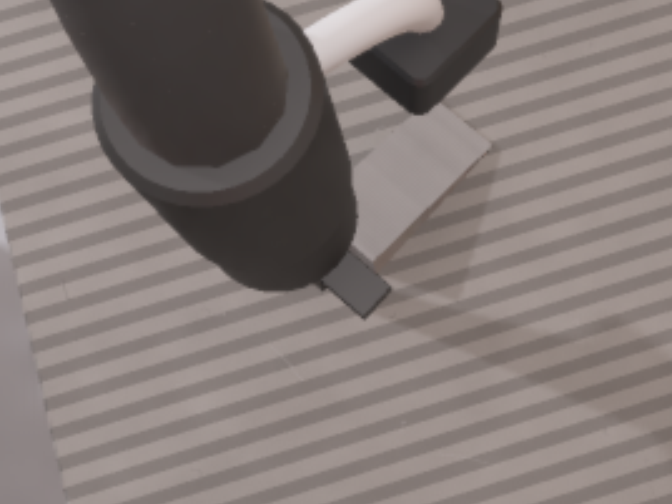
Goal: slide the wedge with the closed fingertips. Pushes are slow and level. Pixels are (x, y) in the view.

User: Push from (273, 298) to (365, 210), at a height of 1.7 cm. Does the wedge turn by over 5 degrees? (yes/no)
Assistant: no
